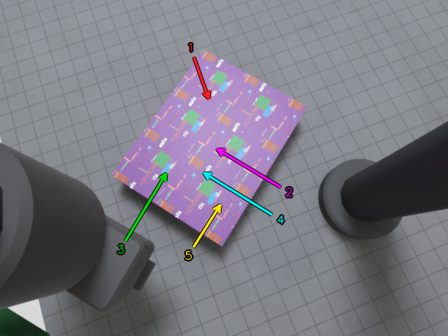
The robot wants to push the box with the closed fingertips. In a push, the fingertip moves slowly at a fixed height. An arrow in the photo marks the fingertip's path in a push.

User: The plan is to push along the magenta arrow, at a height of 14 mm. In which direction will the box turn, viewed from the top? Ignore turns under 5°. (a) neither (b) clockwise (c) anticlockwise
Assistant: a

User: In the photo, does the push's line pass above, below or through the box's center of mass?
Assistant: Through it

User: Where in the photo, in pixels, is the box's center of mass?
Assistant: (212, 145)

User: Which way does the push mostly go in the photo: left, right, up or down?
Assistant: left

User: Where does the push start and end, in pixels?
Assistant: From (280, 186) to (217, 149)
